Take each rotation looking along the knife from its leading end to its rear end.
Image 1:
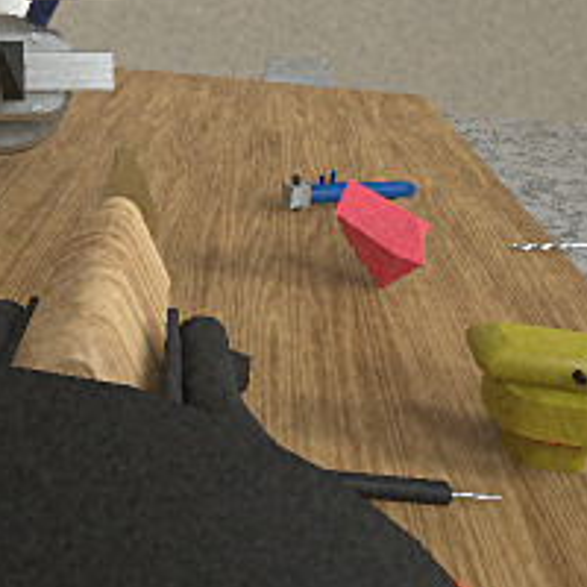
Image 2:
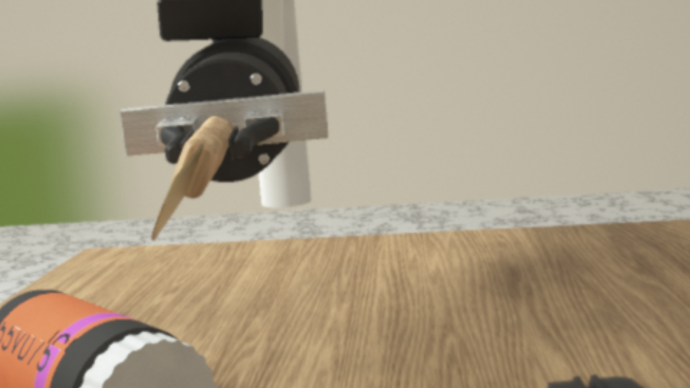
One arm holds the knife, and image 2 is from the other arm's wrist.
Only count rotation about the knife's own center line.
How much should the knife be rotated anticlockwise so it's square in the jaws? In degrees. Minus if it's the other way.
+28

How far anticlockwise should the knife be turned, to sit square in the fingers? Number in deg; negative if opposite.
+28
